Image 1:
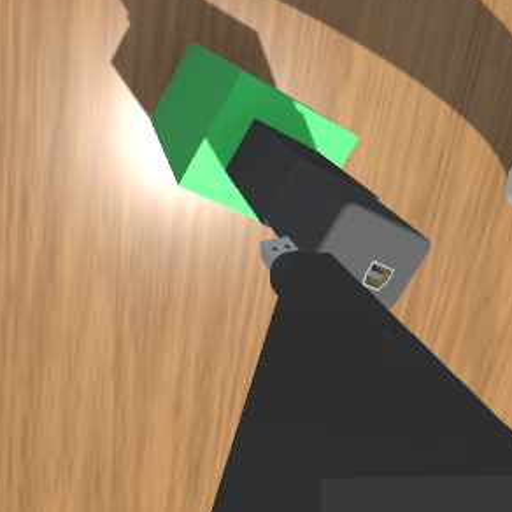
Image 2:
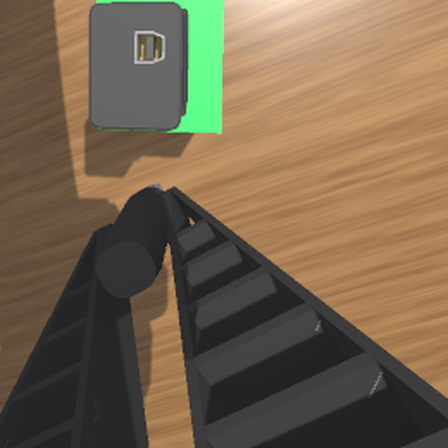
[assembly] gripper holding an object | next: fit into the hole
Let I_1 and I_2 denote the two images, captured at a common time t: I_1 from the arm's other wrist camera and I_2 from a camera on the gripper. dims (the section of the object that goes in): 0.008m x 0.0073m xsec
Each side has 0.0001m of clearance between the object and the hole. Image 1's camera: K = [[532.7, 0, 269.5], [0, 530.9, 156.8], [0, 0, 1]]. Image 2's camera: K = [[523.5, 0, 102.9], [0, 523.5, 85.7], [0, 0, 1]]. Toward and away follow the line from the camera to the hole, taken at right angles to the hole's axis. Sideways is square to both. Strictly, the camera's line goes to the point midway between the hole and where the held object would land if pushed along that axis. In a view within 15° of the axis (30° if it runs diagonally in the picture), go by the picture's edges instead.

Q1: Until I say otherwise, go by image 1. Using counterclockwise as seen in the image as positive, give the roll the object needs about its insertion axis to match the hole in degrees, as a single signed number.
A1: -33
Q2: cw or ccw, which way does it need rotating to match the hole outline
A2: cw
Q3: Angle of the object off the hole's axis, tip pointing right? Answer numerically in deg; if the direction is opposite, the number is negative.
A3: -2
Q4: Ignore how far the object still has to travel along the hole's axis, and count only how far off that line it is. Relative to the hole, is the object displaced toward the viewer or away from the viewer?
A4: Toward the viewer
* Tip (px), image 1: (273, 250)
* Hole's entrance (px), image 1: (377, 276)
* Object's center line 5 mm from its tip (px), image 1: (280, 258)
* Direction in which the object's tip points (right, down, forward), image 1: [-0.34, -0.30, 0.89]
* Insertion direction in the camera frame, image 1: [-0.31, -0.31, 0.90]
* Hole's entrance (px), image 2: (149, 47)
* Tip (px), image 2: (154, 198)
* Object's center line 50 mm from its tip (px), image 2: (127, 265)
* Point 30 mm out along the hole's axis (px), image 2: (138, 47)
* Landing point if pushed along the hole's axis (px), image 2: (156, 190)
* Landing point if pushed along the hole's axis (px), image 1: (264, 237)
